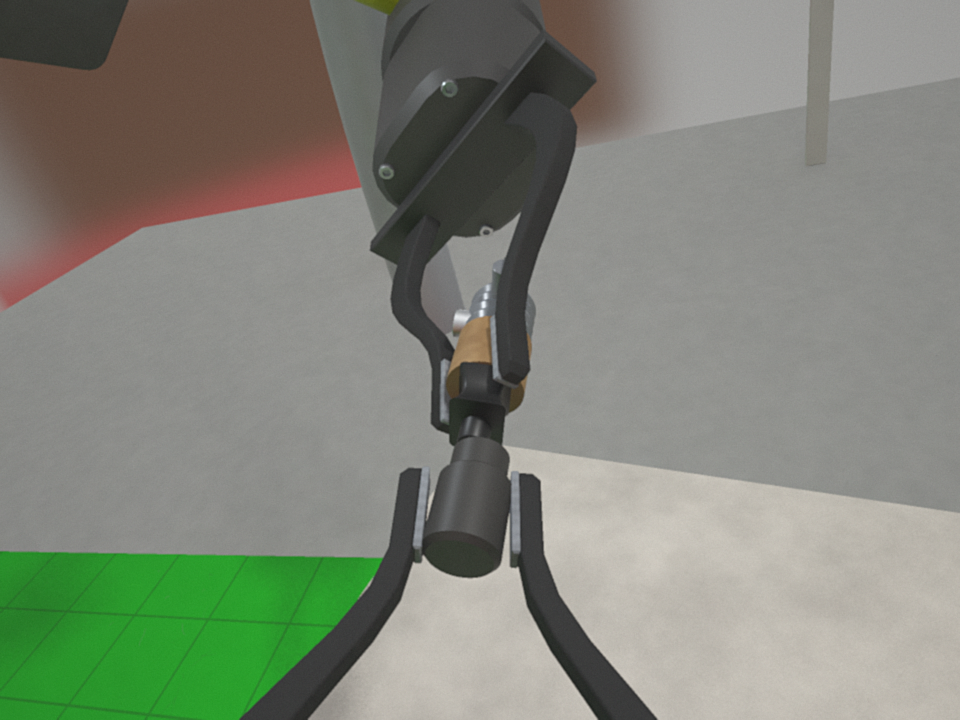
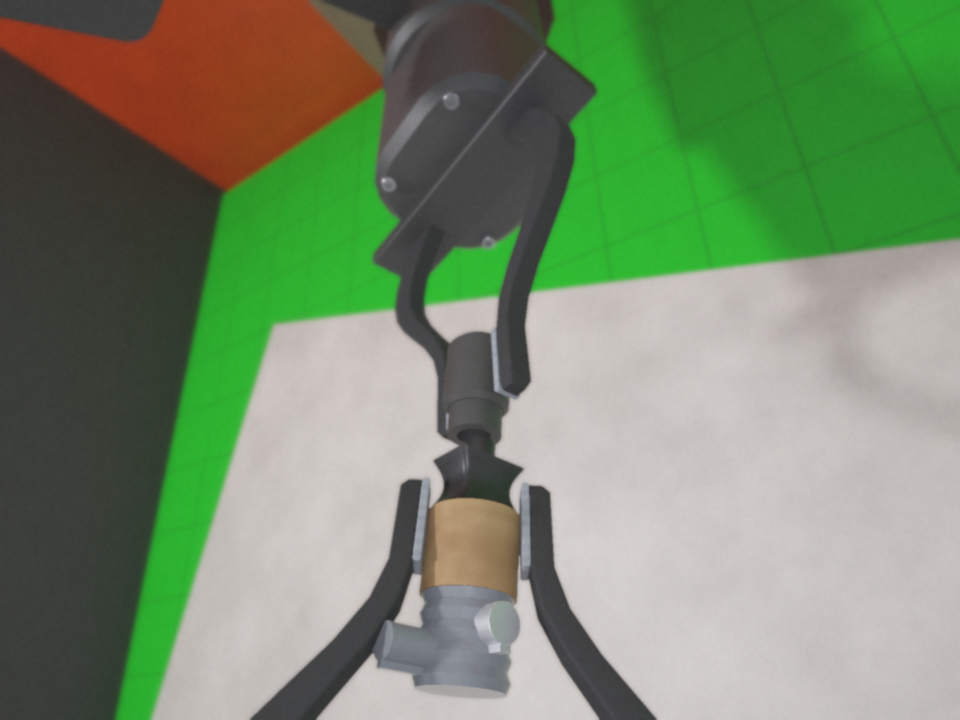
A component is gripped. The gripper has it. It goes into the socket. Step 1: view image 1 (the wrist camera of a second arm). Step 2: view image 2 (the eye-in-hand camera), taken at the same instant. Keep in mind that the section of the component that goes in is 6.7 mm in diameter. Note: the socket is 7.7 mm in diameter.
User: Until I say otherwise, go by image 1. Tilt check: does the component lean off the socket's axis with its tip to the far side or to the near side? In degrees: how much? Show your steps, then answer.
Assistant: Tip at (472, 445)
20 mm back along its center line: (487, 378)
If it were straight, that would be at (487, 379)
The difference has a component of 1.5 px to the near side
At about 3.02 px/mm, that's 1.5 / 3.02 = 0.5 mm
Its rear end leans asin(0.5 / 20) = 1° that way, so its tip points to the far side
So: far side, 1°

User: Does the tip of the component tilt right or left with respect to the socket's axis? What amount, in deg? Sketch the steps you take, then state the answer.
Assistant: Tip at (472, 445)
20 mm back along its center line: (487, 378)
If it were straight, that would be at (487, 379)
The difference has a component of 0.1 px right
At about 4.27 px/mm, that's 0.1 / 4.27 = 0.0 mm
Its rear end leans asin(0.0 / 20) = 0° that way
So: 0°
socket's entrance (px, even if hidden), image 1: (481, 456)
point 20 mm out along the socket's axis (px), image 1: (495, 388)
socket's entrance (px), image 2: (474, 436)
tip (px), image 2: (480, 443)
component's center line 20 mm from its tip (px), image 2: (473, 534)
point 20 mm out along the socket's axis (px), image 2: (468, 526)
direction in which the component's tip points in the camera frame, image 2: [0.07, -0.82, 0.57]
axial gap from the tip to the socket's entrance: 2.5 mm
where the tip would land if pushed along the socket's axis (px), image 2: (480, 432)
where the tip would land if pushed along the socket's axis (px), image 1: (470, 454)
